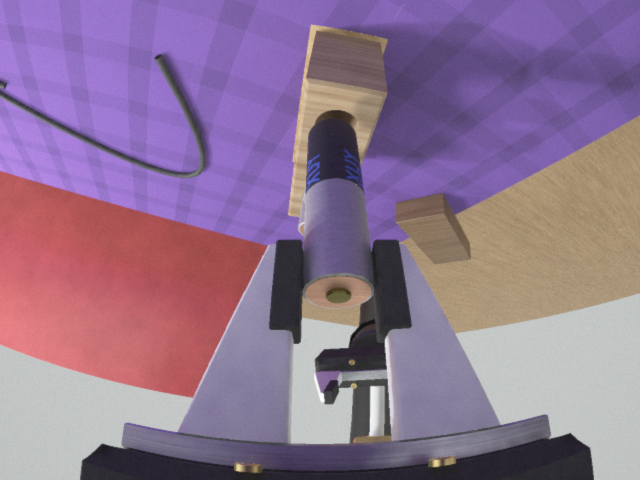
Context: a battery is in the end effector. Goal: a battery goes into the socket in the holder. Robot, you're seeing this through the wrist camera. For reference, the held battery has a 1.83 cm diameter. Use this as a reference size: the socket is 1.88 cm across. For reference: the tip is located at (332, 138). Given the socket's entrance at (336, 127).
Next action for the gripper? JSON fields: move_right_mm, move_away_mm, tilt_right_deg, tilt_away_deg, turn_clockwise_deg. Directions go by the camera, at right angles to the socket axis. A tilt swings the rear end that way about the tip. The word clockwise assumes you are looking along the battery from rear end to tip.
{"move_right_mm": 1.5, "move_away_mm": 6.7, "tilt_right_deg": -4, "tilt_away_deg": 8, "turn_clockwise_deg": 0}
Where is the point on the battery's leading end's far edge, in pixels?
(331, 157)
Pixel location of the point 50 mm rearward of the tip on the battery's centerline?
(336, 245)
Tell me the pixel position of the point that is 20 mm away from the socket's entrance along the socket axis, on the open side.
(334, 160)
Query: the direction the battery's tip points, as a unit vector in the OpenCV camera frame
[0.00, -0.79, 0.61]
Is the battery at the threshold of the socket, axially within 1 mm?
No
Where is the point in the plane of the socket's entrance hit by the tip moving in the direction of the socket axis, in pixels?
(334, 114)
